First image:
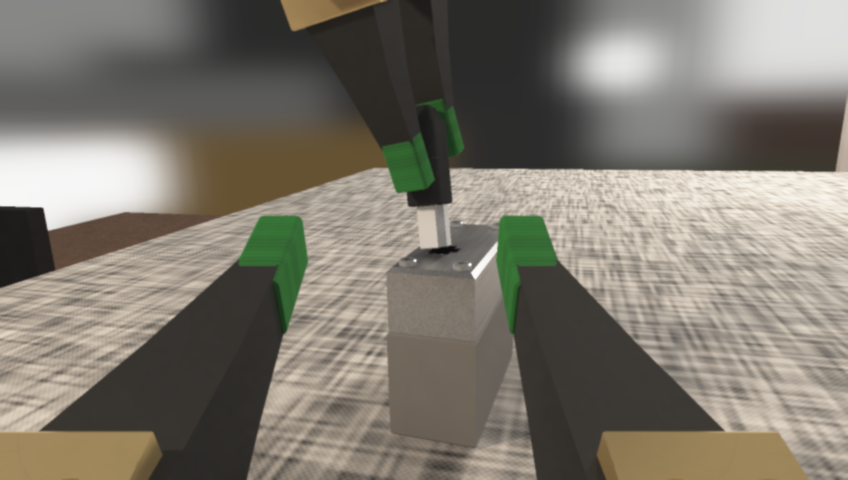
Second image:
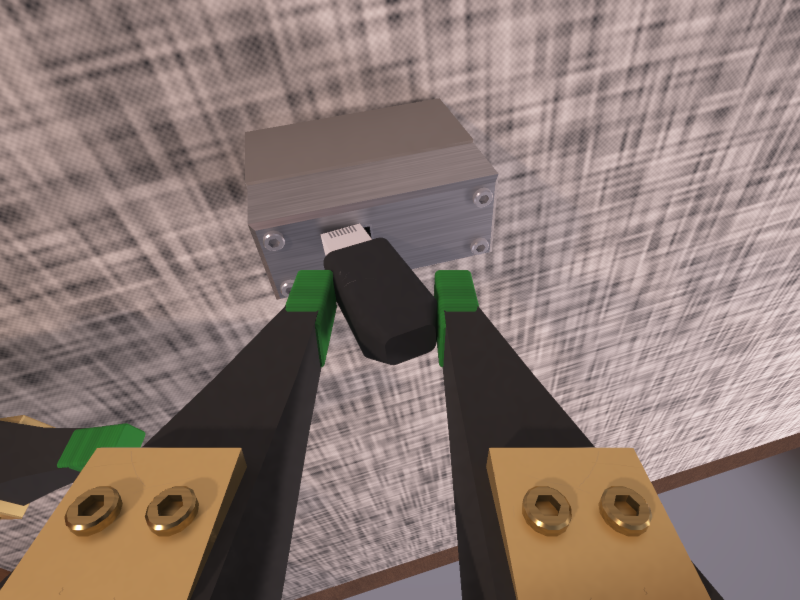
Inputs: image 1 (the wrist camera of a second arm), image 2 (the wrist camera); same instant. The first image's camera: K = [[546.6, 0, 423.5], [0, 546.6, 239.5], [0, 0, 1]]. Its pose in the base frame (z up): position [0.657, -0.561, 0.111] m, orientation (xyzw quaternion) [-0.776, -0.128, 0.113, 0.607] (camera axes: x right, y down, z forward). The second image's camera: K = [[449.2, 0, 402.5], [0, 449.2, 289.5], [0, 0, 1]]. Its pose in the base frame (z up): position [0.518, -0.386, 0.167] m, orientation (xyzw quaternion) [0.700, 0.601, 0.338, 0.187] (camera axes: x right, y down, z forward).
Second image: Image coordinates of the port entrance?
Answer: x=350, y=240
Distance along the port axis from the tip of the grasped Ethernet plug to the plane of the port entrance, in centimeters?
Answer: 0.14 cm
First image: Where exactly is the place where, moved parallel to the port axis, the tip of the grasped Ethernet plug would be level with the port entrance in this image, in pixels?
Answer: x=434, y=250
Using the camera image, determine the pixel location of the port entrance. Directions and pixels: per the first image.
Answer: x=442, y=249
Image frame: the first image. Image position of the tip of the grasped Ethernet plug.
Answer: x=434, y=247
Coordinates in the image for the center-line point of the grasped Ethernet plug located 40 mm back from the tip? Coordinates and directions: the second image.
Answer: x=394, y=318
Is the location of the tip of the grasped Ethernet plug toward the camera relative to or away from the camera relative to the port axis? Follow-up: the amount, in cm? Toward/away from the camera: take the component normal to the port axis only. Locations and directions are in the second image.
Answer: Toward, 0.25 cm
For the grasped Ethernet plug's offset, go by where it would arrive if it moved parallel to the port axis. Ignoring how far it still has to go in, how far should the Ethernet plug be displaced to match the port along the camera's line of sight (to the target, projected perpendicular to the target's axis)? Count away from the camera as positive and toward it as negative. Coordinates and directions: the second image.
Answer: +2.5 mm
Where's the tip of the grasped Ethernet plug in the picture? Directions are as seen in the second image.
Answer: x=342, y=238
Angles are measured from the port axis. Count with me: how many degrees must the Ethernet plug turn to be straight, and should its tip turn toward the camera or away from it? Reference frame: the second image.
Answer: 7 degrees, toward the camera.
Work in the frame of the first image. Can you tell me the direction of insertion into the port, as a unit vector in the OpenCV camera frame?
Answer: [0.02, 0.97, 0.24]
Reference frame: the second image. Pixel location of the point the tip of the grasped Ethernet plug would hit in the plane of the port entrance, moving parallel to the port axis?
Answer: x=341, y=235
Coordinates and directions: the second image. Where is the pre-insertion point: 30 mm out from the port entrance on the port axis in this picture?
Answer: x=370, y=312
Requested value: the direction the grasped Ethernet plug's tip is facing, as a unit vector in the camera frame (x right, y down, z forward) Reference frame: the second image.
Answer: [-0.39, -0.53, 0.76]
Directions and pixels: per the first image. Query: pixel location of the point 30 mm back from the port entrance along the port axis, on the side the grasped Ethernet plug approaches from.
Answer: x=441, y=166
